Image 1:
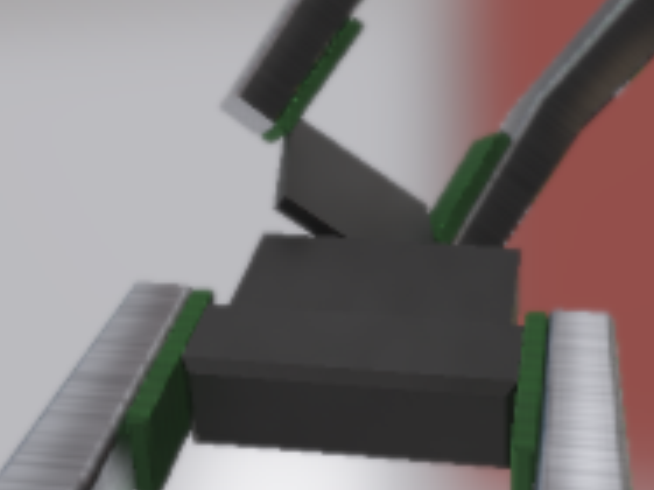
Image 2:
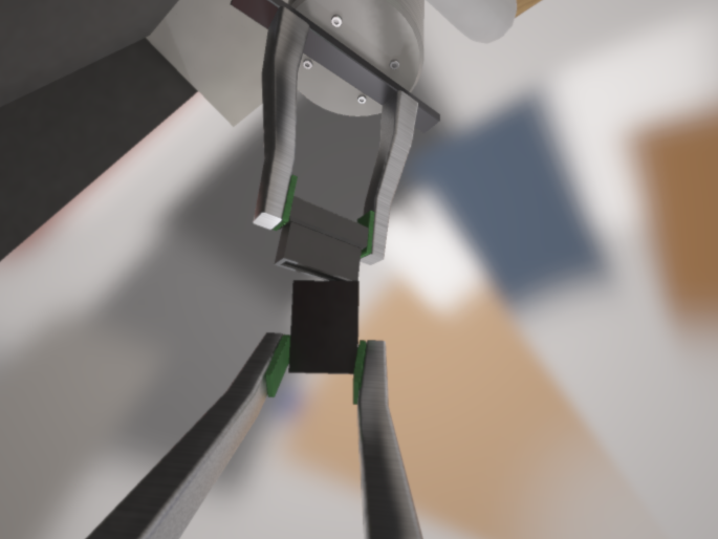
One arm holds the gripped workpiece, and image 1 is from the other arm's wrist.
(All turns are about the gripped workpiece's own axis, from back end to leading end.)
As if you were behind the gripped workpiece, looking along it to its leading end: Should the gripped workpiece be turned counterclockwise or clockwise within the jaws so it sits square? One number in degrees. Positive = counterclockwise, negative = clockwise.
1
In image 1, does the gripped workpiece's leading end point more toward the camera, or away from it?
Toward
